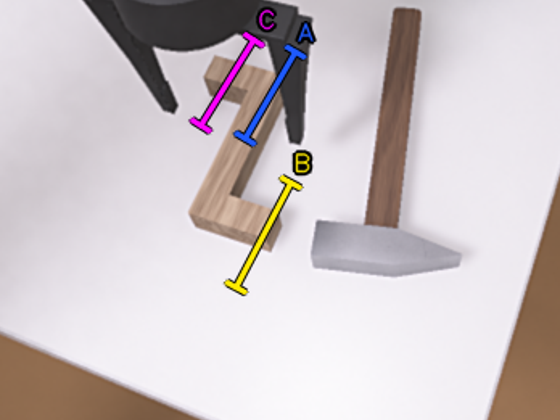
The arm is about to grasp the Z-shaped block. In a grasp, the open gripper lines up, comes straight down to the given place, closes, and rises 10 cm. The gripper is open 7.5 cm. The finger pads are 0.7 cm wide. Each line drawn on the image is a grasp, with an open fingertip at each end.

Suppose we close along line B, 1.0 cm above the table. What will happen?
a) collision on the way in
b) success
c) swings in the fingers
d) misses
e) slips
b
